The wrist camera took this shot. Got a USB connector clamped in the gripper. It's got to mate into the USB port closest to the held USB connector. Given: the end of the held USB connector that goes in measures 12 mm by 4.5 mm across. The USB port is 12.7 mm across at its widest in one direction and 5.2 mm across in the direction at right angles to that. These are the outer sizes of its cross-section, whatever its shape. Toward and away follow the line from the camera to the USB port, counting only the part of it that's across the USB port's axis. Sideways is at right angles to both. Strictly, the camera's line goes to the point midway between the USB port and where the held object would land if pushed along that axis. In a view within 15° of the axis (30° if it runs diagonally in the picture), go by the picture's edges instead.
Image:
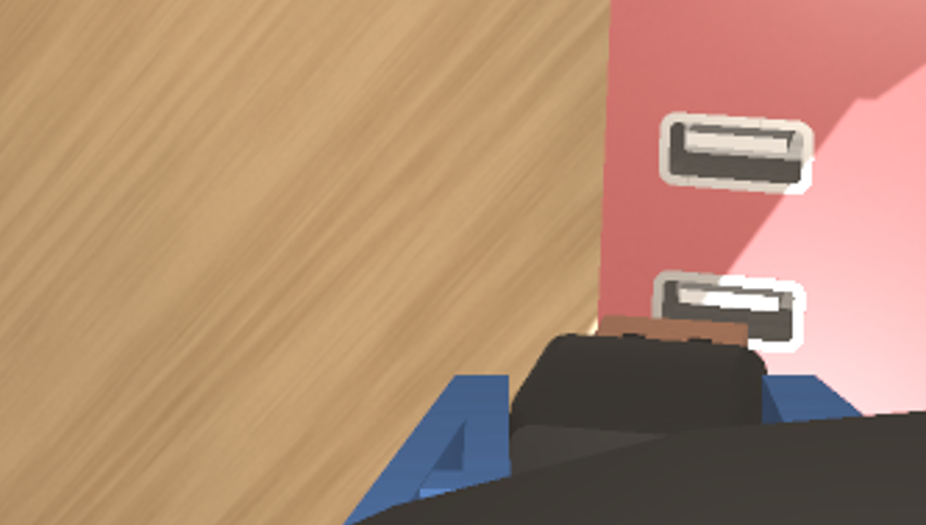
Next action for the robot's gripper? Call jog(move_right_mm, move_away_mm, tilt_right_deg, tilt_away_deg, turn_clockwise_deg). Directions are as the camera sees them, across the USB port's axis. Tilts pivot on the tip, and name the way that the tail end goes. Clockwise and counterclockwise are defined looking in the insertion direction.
jog(3.1, 3.5, 0, -2, 2)

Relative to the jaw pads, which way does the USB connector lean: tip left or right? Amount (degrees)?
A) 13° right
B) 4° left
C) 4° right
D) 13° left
A

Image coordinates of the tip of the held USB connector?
[675, 344]

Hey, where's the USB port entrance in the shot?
[727, 311]

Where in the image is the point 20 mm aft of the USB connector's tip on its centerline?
[638, 431]

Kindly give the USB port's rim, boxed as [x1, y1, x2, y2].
[661, 279, 795, 343]

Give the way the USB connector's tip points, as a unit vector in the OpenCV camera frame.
[0.22, -0.15, 0.96]

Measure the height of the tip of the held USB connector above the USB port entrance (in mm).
26 mm

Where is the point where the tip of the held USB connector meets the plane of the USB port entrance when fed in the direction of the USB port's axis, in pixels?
[710, 266]
